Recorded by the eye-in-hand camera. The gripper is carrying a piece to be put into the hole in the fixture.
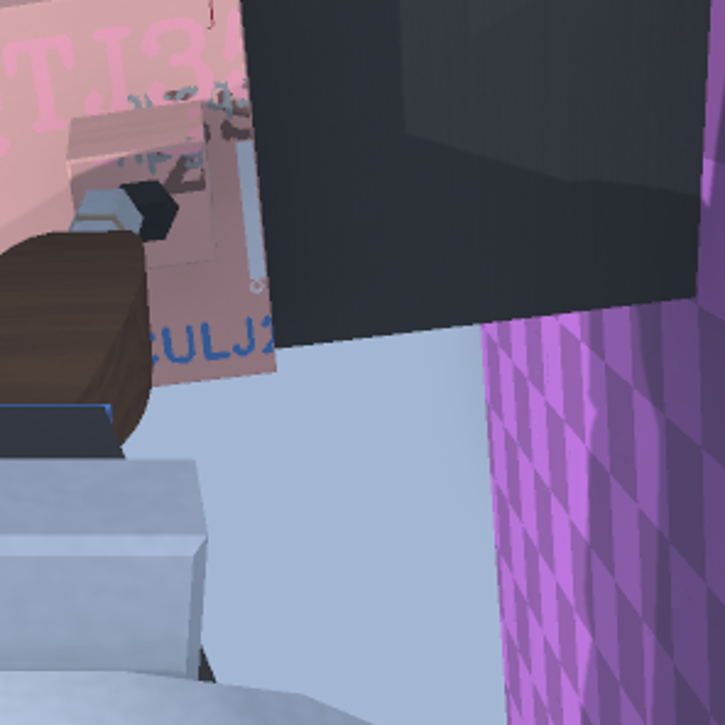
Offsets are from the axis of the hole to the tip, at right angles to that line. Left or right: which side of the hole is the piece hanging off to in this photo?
left

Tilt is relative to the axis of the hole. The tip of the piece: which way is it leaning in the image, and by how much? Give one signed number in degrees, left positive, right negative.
-6.7°

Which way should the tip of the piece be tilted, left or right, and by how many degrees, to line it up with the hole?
Left, 6.7 degrees

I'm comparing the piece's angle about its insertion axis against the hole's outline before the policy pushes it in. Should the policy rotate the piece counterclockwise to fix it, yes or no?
Yes.

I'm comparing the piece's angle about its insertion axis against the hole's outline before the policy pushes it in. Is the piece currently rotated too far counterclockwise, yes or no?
No.
